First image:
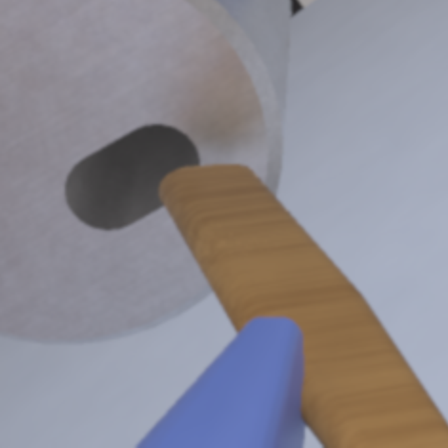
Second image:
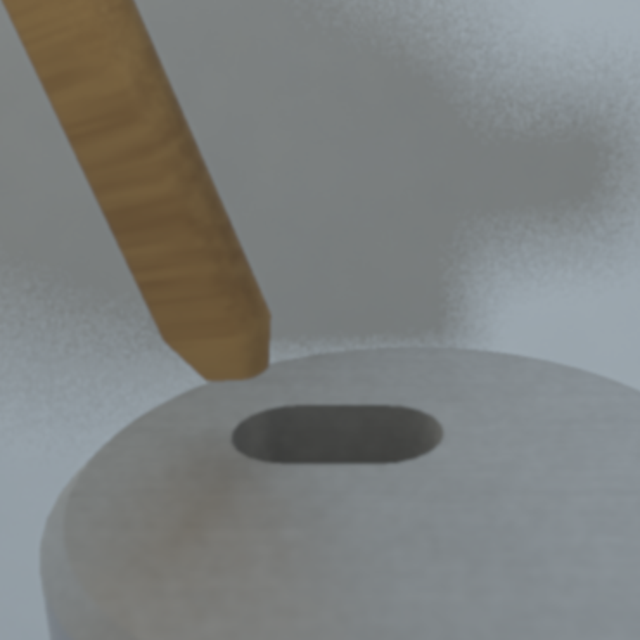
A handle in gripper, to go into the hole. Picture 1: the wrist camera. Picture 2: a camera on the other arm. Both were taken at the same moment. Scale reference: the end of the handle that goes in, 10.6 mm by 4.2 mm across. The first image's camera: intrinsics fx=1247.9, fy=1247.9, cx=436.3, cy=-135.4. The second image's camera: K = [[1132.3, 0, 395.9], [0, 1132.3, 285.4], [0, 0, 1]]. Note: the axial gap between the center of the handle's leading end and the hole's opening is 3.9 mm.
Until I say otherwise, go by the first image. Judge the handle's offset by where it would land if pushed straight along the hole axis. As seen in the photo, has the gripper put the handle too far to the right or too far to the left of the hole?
It has put it too far to the right.
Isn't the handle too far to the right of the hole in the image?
Yes
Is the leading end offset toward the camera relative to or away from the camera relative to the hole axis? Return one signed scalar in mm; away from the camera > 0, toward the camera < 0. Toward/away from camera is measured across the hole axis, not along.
-3.8
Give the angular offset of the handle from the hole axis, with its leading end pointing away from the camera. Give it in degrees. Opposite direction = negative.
14
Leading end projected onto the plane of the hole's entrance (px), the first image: (204, 161)
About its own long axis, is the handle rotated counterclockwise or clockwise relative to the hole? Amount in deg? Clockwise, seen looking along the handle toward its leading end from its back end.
31° clockwise
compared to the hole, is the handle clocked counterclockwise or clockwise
clockwise
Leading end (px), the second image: (236, 372)
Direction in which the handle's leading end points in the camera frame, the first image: [-0.36, -0.03, 0.93]
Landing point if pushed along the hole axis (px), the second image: (240, 417)
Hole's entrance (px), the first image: (132, 177)
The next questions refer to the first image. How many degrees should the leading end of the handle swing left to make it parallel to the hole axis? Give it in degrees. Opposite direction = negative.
-13
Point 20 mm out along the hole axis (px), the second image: (326, 176)
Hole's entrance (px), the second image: (337, 433)
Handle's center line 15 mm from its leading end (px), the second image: (156, 195)
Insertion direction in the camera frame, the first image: [-0.09, -0.21, 0.97]
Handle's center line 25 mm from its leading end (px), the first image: (252, 247)
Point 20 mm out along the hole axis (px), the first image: (103, 270)
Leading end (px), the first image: (201, 176)
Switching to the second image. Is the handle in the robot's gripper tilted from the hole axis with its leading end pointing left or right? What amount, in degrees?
19° right
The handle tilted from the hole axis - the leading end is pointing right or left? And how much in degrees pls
19° right
